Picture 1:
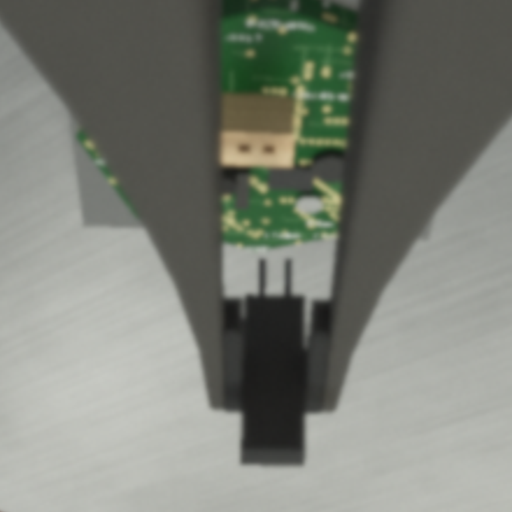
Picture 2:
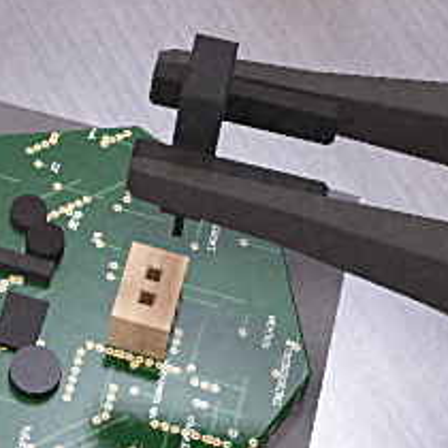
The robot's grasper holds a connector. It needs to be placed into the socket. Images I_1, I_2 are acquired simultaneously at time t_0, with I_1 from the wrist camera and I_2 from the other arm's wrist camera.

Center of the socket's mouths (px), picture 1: (256, 149)
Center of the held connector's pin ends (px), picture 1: (275, 260)
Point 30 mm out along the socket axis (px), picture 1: (251, 324)
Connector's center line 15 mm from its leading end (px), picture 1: (274, 357)
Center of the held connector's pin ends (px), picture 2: (180, 219)
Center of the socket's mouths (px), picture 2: (150, 285)
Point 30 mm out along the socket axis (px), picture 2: (173, 151)
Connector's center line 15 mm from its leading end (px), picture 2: (194, 146)
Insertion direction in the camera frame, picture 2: [0.00, 0.65, 0.76]
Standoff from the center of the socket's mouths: 21.2 mm
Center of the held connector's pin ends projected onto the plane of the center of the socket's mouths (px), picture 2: (163, 310)
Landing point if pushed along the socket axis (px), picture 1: (277, 140)
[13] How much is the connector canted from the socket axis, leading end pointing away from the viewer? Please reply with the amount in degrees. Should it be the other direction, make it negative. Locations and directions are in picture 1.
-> 0
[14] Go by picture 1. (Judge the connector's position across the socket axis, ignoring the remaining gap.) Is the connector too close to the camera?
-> Yes.
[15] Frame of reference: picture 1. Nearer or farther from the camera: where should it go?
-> farther
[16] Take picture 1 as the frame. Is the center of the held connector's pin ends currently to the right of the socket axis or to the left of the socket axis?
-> Right
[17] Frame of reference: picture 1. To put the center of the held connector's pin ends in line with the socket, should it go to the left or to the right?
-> Left
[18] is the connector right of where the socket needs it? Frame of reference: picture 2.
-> yes
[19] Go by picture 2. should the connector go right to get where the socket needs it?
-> no
